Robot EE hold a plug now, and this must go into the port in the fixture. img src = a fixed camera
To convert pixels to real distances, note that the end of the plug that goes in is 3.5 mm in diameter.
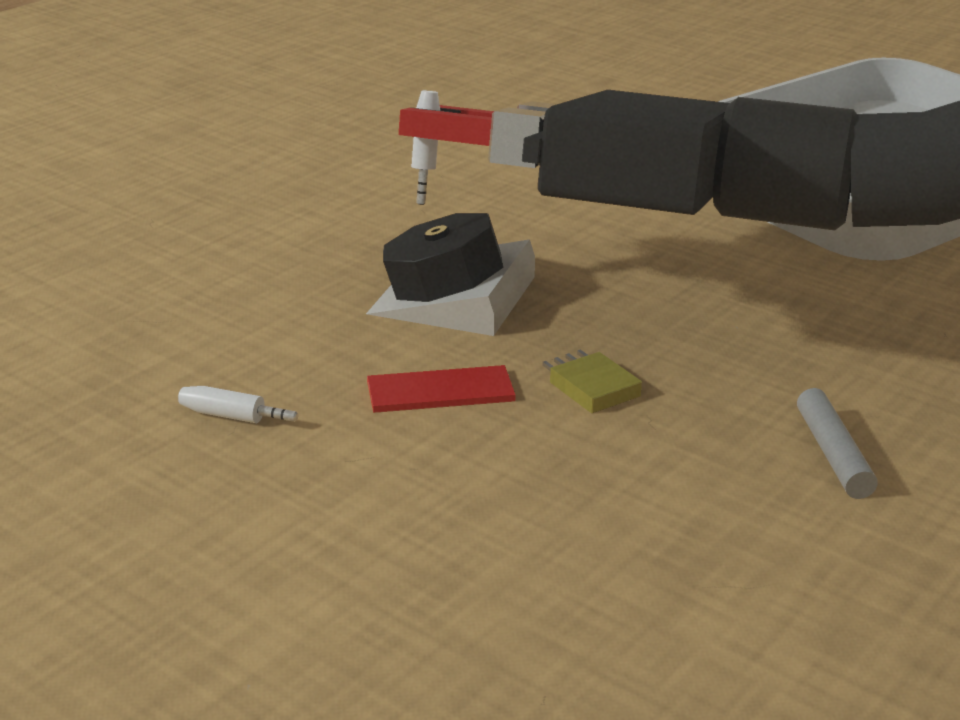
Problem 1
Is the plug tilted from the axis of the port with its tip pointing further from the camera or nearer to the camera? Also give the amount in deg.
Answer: nearer, 7°

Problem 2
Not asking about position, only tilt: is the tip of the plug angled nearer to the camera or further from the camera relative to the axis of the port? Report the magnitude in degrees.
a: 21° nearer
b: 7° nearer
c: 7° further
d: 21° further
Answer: b

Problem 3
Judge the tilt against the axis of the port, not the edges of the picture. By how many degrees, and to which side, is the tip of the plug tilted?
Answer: 23° to the left

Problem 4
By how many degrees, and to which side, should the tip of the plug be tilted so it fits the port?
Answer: 23° to the right

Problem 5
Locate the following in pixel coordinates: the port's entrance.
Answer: (435, 230)

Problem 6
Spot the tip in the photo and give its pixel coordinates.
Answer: (420, 204)

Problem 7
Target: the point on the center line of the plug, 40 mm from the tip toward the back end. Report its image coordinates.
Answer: (429, 98)

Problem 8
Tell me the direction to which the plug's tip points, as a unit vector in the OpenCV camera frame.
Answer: [-0.09, 0.96, 0.26]

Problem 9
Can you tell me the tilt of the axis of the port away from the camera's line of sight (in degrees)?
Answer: 73°

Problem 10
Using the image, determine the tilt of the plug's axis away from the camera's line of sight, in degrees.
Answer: 81°

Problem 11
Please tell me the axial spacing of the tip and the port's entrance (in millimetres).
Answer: 12 mm

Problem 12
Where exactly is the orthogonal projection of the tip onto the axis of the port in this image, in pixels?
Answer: (426, 201)
